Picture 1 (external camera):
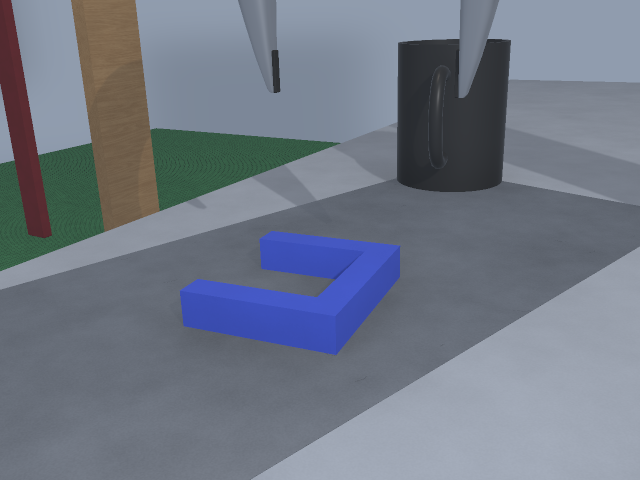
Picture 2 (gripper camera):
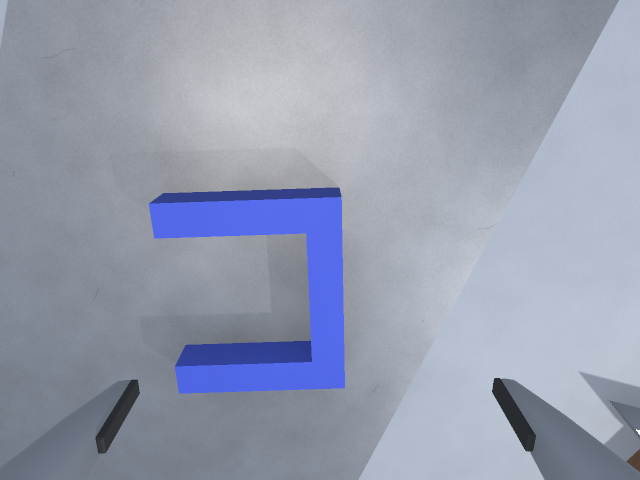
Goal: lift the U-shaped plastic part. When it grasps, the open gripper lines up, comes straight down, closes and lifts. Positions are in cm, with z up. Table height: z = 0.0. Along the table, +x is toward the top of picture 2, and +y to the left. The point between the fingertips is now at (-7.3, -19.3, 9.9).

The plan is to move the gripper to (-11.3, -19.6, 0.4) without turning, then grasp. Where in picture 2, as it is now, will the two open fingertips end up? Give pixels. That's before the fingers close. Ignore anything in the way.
(230, 328) and (414, 328)

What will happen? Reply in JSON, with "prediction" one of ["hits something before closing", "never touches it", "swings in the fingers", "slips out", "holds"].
{"prediction": "holds"}

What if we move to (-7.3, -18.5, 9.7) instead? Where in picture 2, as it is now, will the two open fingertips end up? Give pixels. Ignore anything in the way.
(109, 379) and (457, 378)

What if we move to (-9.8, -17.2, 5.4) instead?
(137, 363) and (379, 362)
